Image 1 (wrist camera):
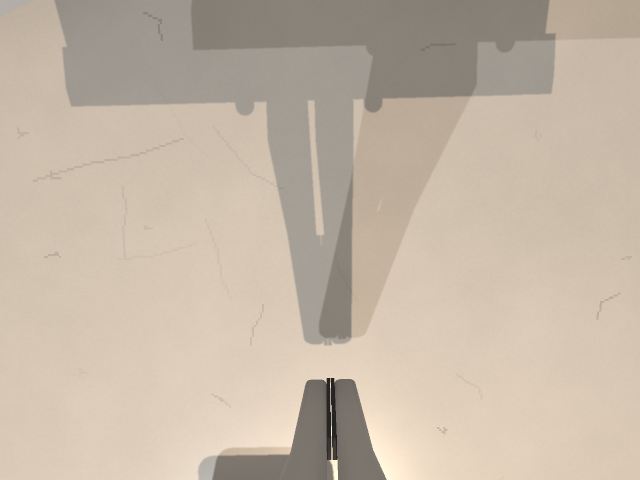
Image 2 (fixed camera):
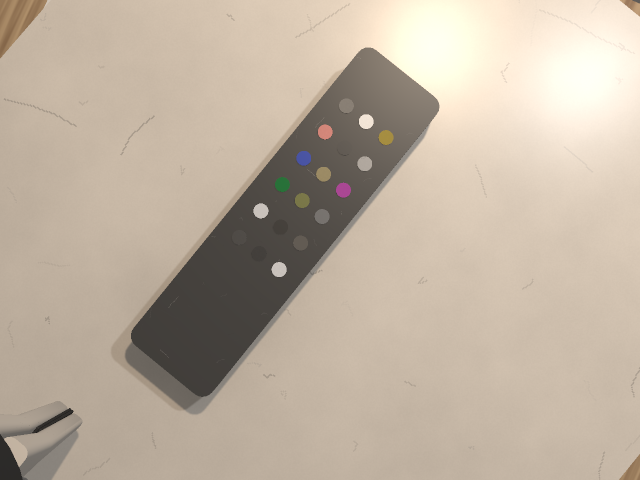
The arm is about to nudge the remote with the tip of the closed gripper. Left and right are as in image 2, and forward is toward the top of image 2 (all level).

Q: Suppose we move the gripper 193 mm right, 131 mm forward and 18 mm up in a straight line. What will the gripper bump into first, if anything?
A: The remote
